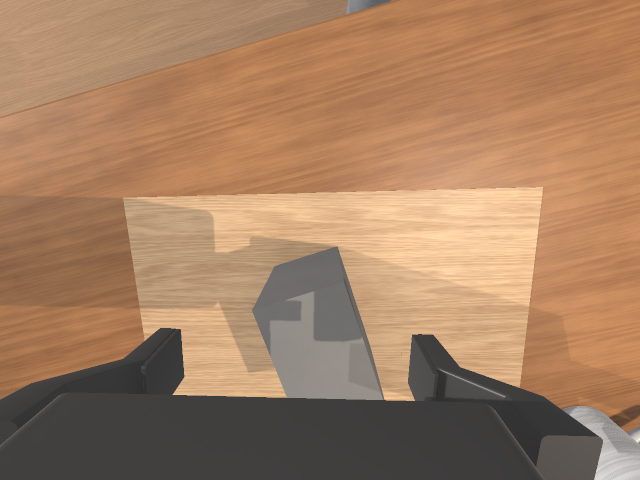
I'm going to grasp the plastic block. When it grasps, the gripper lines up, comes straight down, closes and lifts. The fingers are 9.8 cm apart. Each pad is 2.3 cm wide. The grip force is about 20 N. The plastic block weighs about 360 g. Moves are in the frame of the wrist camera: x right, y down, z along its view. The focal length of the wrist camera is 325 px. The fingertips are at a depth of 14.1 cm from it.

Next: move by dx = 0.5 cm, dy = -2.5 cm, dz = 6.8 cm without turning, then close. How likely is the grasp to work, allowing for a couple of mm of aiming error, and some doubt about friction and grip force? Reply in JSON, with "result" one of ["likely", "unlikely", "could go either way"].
{"result": "likely"}

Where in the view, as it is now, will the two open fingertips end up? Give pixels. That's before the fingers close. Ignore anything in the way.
(235, 277) and (388, 280)
